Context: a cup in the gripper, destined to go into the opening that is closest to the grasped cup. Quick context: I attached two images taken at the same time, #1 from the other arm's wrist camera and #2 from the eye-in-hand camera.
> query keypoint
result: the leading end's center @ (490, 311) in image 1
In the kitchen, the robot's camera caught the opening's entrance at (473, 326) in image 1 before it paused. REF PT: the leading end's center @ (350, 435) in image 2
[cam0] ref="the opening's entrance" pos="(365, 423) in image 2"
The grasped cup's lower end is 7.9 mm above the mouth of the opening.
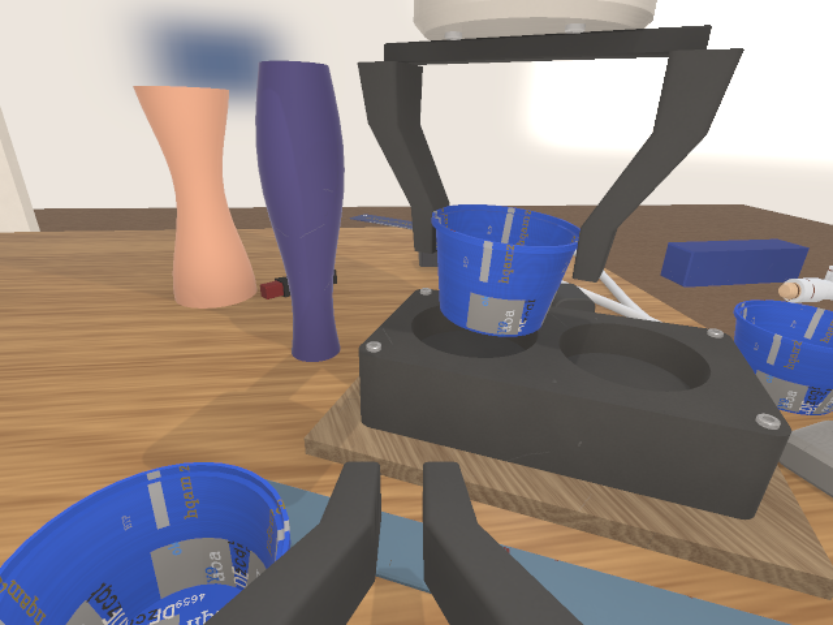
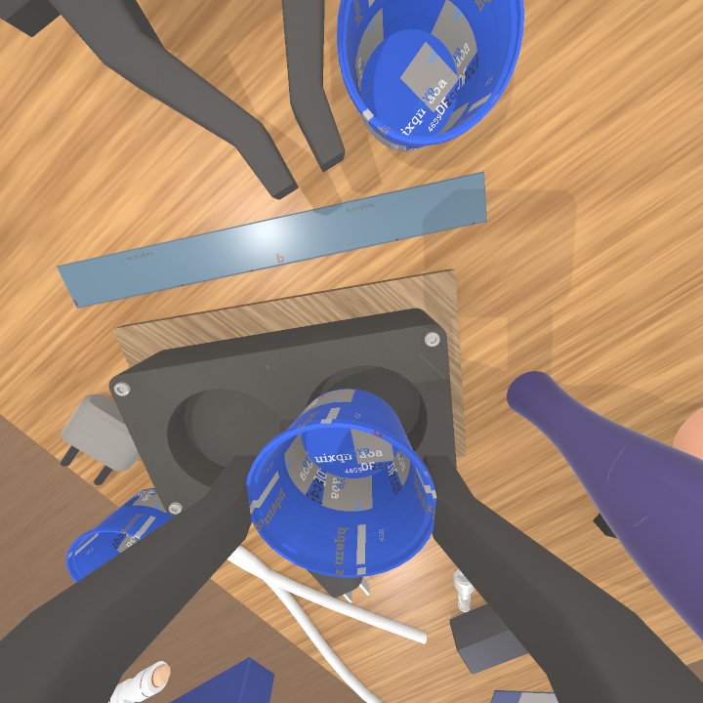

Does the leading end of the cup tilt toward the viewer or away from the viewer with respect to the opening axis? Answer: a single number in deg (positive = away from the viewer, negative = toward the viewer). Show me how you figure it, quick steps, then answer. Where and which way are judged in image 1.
If it were straight, the cup would be seen about 67° from end-on
It's seen about 65° from end-on
Its rear end leans 67 - 65 = 2° toward the viewer, so its leading end points away from the viewer
Answer: 2

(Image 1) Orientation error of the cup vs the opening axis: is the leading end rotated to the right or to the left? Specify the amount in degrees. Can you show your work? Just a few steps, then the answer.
Leading end at (490, 311)
30 mm back along its center line: (504, 234)
If it were straight, that would be at (498, 232)
The difference has a component of 6.5 px to the right
At about 2.9 px/mm, that's 6.5 / 2.9 = 2.2 mm
Its rear end leans asin(2.2 / 30) = 4° that way, so its leading end points to the left
Answer: 4° left

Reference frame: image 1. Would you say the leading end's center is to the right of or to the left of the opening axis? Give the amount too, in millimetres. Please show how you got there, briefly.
Leading end at (490, 311), opening at (473, 326)
Gap along the axis ≈ 7.9 mm
Pushed straight in, it lands at (489, 329)
Its miss has a component of 15.4 px to the right
Scale that way ≈ 2.61 px/mm
Offset = 15.4 / 2.61 = 5.9 mm
Answer: 5.9 mm right

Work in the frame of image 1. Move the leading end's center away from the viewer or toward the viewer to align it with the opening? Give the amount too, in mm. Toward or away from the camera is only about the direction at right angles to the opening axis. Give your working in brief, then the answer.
Image 1: leading end at (490, 311), opening at (473, 326)
Image 2: leading end at (350, 435), opening at (365, 423)
Let g be the gap along the axis, d the offset away from image 1's camera, and s the offset to the right in image 1
s ≈ 5.9 mm
In image 1 it looks 6.5 mm out along the axis: 0.91 g + 0.42 d - 0.01 s = 6.5
In image 2 it looks 4.2 mm out along the axis: 0.53 g + 0.82 d + 0.21 s = 4.2
Solving: g = 7.9 mm, d = -1.5 mm
Answer: 1.5 mm away
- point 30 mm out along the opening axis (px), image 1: (479, 252)
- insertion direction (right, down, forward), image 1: [-0.02, 0.92, 0.40]
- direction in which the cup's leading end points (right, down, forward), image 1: [-0.09, 0.89, 0.44]
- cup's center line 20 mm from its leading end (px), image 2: (344, 472)
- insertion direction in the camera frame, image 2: [0.00, -0.32, 0.95]
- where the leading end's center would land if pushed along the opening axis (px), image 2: (350, 424)

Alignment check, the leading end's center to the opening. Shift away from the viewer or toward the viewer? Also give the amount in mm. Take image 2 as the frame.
0.4 mm toward
